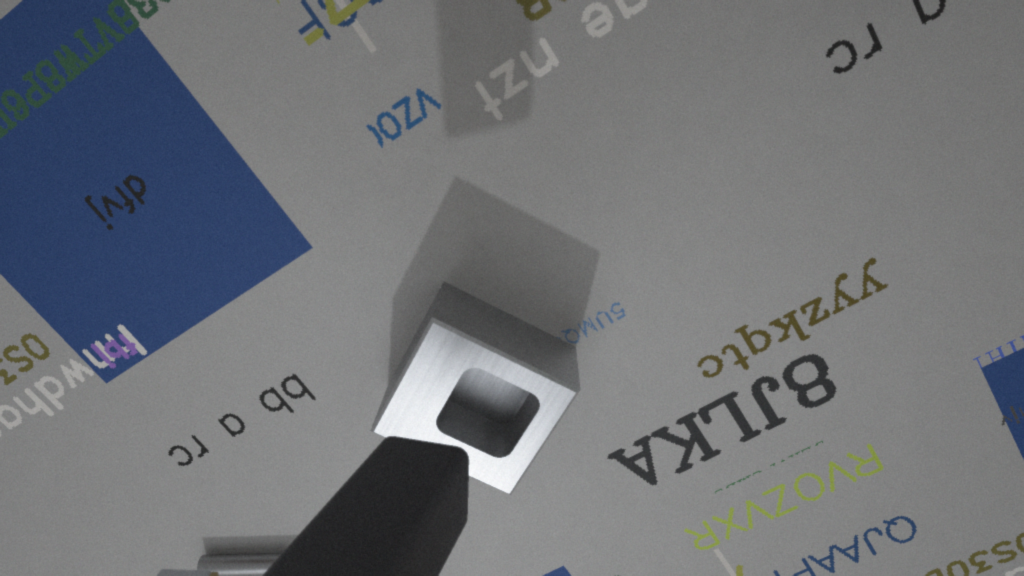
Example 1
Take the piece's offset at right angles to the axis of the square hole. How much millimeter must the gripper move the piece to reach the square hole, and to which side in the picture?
10.5 mm to the right
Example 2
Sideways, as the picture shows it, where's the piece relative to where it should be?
Too far left
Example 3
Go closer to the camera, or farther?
Farther.
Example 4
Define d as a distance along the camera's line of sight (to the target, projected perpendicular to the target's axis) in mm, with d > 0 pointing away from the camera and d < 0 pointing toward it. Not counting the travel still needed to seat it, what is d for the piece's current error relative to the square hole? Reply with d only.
-1.6
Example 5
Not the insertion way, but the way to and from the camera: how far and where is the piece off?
1.6 mm too close to the camera
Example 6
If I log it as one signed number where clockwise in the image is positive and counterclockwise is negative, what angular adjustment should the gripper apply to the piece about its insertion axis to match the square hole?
26°
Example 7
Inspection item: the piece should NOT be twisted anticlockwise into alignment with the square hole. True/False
True
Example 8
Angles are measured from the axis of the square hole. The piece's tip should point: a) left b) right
a
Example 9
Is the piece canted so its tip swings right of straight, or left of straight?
Right
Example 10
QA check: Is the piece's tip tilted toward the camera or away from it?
The tip is tilted 5° away from the camera.
